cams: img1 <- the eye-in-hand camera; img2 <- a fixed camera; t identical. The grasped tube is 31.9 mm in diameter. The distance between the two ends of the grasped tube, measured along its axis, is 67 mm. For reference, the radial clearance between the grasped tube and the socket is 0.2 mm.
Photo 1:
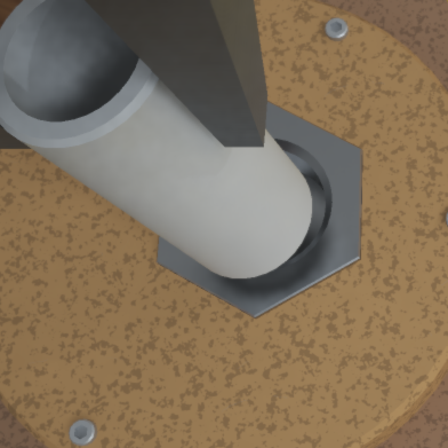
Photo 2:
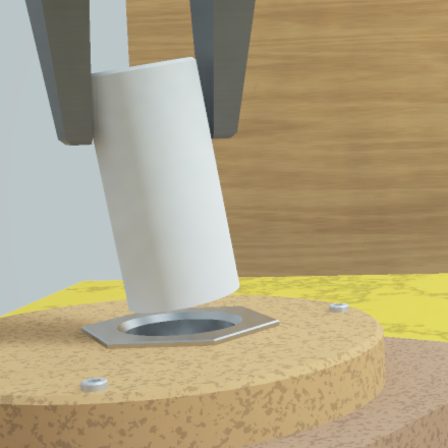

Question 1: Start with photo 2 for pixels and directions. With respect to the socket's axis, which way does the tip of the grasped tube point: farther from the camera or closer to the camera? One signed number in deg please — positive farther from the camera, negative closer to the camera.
+2

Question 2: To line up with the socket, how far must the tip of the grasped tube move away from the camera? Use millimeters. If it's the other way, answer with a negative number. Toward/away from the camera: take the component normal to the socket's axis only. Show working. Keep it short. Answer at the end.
Photo 2: tip at (184, 296), socket at (180, 323)
Photo 1: tip at (248, 214), socket at (260, 203)
Let g be the gap along the axis, d the offset away from photo 2's camera, and s the offset to the right in photo 2
s ≈ 1.6 mm
In photo 2 it looks 7.5 mm out along the axis: 0.98 g + 0.19 d = 7.5
In photo 1 it looks -3.7 mm across the axis (right is positive): 0.78 d + 0.63 s = -3.7
Solving: g = 8.8 mm, d = -6.0 mm
Answer: +6.0

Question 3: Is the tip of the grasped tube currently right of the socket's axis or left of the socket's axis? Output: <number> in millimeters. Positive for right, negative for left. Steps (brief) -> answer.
Tip at (184, 296), socket at (180, 323)
Gap along the axis ≈ 8.7 mm
Pushed straight in, it lands at (186, 326)
Its miss has a component of 5.6 px right
Scale that way ≈ 3.51 px/mm
Offset = 5.6 / 3.51 = 1.6 mm
Answer: +1.6

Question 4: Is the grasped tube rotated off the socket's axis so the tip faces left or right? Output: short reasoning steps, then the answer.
Tip at (184, 296)
50 mm back along its center line: (150, 125)
If it were straight, that would be at (175, 122)
The difference has a component of 25.7 px left
At about 3.62 px/mm, that's 25.7 / 3.62 = 7.1 mm
Its back end leans asin(7.1 / 50) = 8° that way, so its tip points right
Answer: Right
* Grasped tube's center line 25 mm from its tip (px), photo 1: (198, 168)
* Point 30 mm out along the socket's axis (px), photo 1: (224, 148)
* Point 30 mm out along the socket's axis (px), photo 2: (175, 221)
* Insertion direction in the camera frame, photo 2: [0.03, 1.00, 0.08]
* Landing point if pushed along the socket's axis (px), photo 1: (257, 227)

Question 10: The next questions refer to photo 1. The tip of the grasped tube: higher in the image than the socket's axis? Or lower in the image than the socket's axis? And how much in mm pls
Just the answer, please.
6.3 mm lower
